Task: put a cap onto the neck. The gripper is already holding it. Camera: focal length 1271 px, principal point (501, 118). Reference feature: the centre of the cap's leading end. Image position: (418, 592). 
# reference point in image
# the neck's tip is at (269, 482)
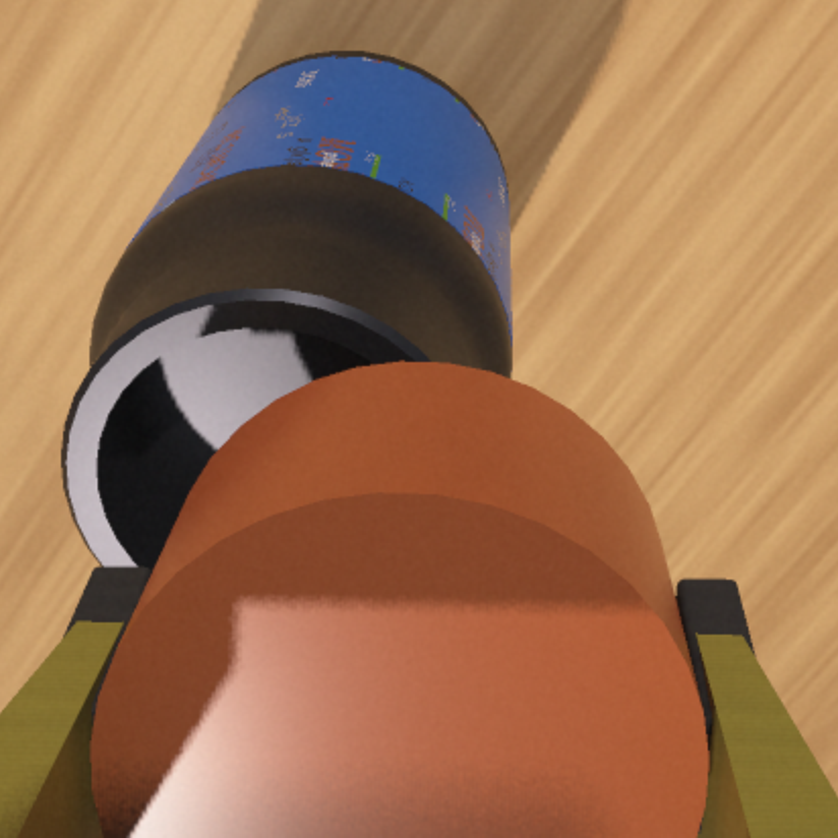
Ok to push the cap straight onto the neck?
No. Tilt the cap's back end 6° away from the camera, pivoting on its leading end. Move the cap 18 mm left and 1 mm toward the camera. Then push it straight on.
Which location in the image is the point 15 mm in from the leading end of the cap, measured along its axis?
(408, 687)
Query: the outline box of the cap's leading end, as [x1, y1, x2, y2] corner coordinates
[170, 361, 665, 805]
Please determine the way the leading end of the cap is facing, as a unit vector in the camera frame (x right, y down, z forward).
[-0.01, -0.21, 0.98]
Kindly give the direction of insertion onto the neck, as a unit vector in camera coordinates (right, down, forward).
[0.00, -0.31, 0.95]
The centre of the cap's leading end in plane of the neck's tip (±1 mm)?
No
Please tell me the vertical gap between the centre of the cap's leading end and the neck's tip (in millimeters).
13 mm
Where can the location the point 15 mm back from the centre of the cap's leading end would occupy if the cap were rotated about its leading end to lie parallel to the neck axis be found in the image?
(408, 702)
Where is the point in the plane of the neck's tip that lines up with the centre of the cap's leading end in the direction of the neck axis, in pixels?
(424, 516)
